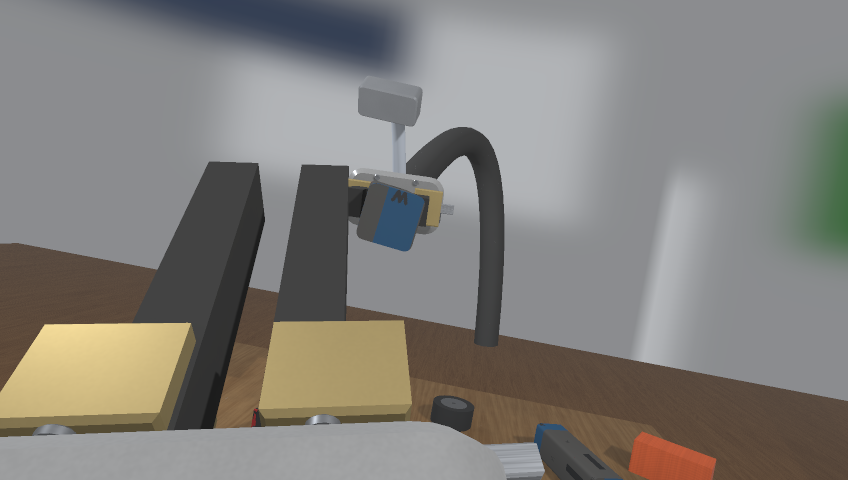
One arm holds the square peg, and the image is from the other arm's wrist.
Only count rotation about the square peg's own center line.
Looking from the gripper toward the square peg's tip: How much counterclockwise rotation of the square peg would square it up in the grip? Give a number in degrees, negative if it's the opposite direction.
-10
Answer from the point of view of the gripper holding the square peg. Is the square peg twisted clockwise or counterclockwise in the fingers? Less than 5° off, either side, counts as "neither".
Counterclockwise
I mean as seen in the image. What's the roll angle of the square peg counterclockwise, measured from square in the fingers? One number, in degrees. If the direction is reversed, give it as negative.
-10
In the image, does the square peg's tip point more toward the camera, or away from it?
Toward
